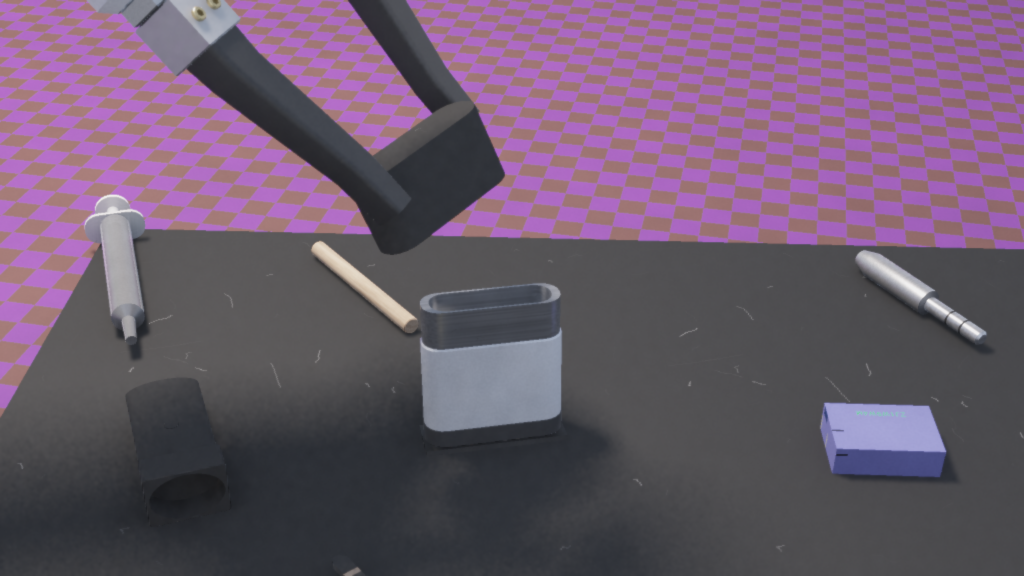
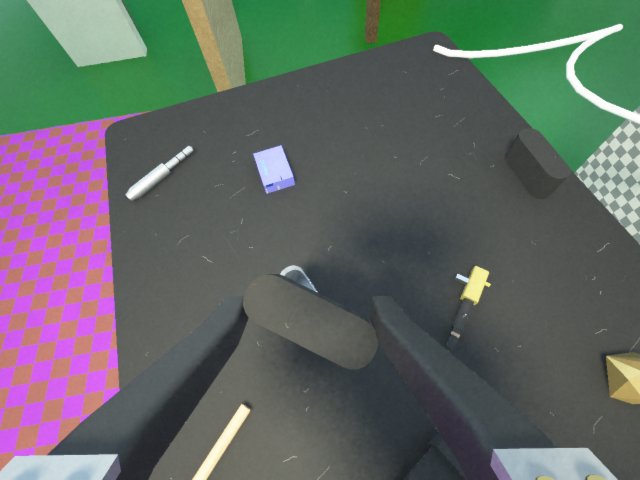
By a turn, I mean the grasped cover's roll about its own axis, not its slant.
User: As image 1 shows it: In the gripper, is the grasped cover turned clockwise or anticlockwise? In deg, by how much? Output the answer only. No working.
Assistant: Clockwise, 26°
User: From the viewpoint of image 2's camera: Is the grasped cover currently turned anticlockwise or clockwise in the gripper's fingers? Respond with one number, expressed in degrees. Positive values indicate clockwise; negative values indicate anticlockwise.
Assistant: +26
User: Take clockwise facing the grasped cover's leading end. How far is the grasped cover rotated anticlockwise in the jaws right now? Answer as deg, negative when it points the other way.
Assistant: +26
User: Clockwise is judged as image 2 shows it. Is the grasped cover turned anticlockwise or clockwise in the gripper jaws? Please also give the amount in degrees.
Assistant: Clockwise, 26°
